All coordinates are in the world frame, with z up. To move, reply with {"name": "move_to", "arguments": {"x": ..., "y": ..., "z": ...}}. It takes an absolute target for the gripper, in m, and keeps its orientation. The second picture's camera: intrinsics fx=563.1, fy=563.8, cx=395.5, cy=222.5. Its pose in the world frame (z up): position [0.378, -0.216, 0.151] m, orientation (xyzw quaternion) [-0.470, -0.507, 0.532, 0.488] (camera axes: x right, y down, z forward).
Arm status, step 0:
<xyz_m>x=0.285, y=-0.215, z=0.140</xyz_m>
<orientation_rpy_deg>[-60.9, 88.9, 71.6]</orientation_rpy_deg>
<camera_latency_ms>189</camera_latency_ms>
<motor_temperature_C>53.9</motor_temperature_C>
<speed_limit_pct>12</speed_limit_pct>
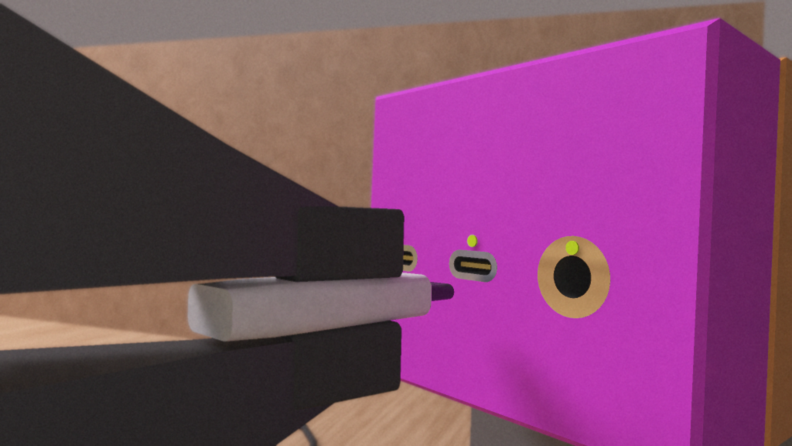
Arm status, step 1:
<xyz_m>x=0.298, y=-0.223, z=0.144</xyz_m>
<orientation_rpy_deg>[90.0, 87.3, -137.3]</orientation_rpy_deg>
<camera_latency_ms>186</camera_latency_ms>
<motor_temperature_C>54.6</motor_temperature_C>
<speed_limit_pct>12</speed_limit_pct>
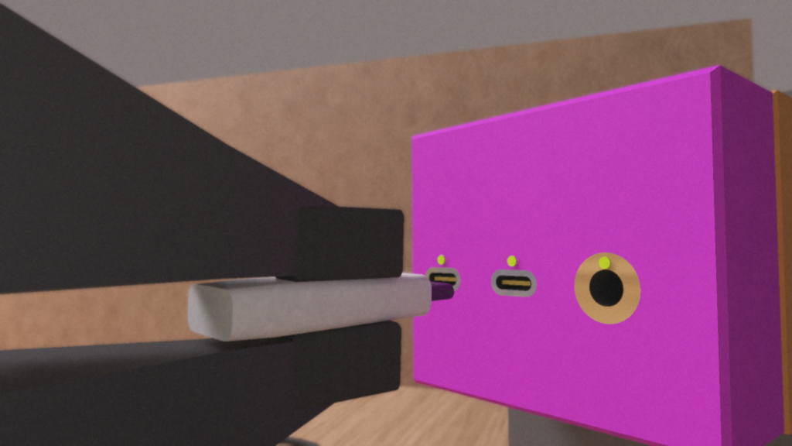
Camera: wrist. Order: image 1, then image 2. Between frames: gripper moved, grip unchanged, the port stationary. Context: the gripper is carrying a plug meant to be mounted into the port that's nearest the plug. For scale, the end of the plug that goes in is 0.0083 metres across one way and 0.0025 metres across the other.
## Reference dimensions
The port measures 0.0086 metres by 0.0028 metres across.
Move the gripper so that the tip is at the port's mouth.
{"name": "move_to", "arguments": {"x": 0.281, "y": -0.208, "z": 0.144}}
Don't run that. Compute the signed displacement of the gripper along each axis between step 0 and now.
x=0.013, y=-0.008, z=0.004
